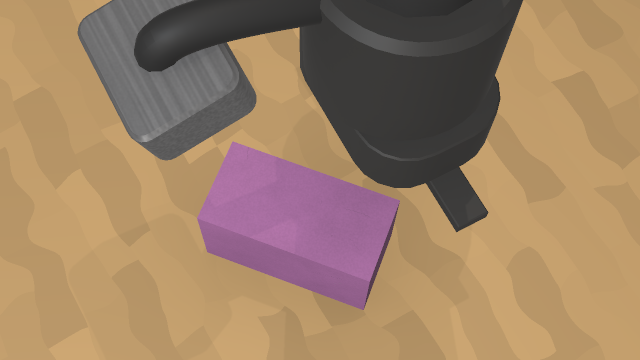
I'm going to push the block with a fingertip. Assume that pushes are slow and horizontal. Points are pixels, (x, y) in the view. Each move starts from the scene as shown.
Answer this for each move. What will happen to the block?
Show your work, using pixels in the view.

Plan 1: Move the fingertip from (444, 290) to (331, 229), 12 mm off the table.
Center of mass: (299, 227)
Looking along the push, its line passes 9 mm right of the center of mass.
Pushing on the right turns it counterclockwise.
Answer: It slides, and turns counterclockwise by about 20° (seen from above).

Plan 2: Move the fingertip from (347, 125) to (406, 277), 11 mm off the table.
Center of mass: (299, 227)
Looking along the push, its line passes 36 mm left of the center of mass.
Pushing on the left turns it clockwise.
Answer: It slides, and turns clockwise by about 25° (seen from above).

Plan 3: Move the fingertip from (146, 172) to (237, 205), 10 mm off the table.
Center of mass: (299, 227)
Looking along the push, its line passes 3 mm left of the center of mass.
That leaves almost no lever to turn it.
Answer: It slides along with almost no turn.

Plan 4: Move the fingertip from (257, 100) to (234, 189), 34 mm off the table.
Center of mass: (299, 227)
Looking along the push, its line passes 27 mm right of the center of mass.
Pushing on the right turns it counterclockwise.
Answer: It slides, and turns counterclockwise by about 30° (seen from above).

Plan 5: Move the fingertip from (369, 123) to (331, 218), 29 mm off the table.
Center of mass: (299, 227)
Looking along the push, its line passes 12 mm left of the center of mass.
Pushing on the left turns it clockwise.
Answer: It slides, and turns clockwise by about 30° (seen from above).

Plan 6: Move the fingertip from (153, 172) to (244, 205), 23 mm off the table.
Center of mass: (299, 227)
The line of the push goes through the center of mass.
That leaves almost no lever to turn it.
Answer: It slides along with almost no turn.
